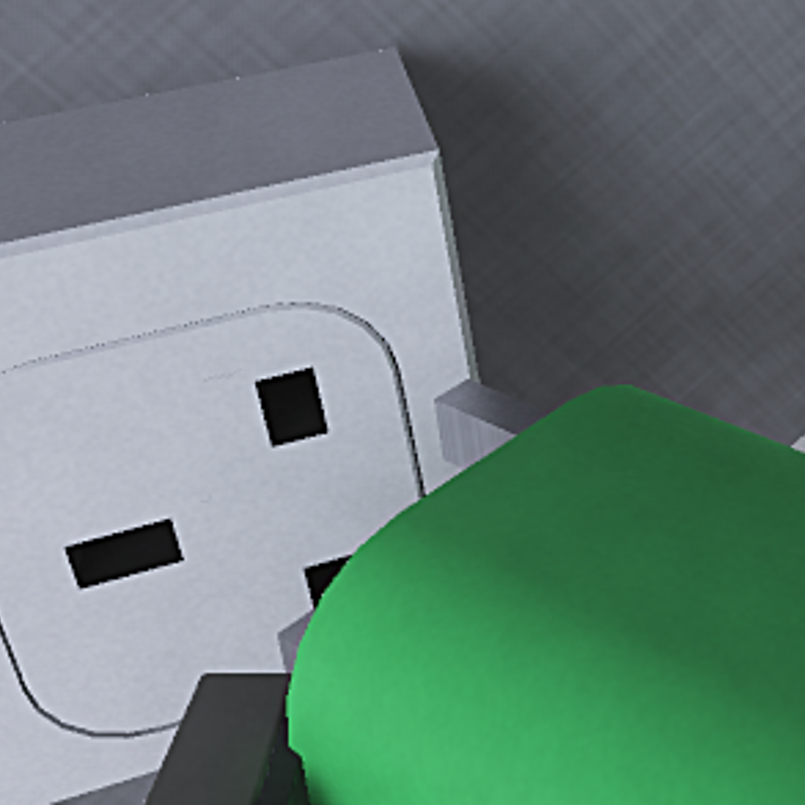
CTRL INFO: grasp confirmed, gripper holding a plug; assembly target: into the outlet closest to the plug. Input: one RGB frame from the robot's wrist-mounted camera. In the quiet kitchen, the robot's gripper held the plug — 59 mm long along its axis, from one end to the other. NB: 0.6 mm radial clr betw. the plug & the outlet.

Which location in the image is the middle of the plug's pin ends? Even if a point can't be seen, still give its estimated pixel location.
[386, 575]

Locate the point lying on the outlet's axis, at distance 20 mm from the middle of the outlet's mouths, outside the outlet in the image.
[222, 689]

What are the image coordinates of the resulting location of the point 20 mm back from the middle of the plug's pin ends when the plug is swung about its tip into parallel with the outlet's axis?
[425, 749]

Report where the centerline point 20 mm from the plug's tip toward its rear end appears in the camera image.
[550, 667]

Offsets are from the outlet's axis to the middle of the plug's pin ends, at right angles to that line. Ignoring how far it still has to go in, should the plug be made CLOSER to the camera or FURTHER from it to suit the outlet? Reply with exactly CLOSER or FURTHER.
FURTHER

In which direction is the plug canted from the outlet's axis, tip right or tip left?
Left

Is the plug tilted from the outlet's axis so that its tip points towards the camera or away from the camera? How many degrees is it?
6° away

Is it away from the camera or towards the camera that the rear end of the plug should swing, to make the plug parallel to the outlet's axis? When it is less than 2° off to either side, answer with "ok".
Away

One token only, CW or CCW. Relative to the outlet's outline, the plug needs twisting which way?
CCW

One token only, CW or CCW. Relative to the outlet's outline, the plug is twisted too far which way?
CW

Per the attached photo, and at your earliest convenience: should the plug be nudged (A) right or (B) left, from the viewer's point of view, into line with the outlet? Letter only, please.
B

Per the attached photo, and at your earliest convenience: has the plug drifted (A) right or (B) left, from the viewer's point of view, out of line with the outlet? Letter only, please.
A

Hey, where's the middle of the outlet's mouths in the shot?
[210, 530]
